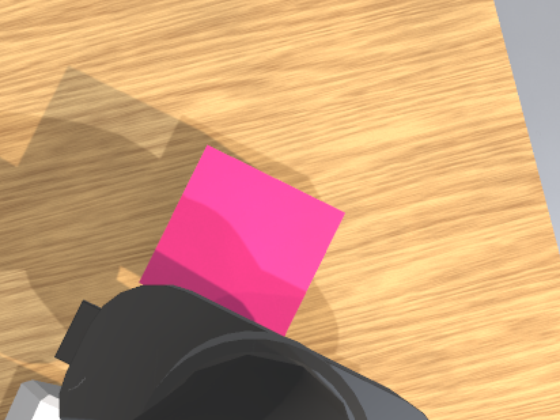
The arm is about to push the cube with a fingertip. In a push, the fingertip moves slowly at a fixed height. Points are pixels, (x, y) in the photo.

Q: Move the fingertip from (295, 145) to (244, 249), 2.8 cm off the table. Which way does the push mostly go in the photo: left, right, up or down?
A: down

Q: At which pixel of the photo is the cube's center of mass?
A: (242, 249)

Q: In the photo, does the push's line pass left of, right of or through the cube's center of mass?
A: Through it

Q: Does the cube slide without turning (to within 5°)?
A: Yes
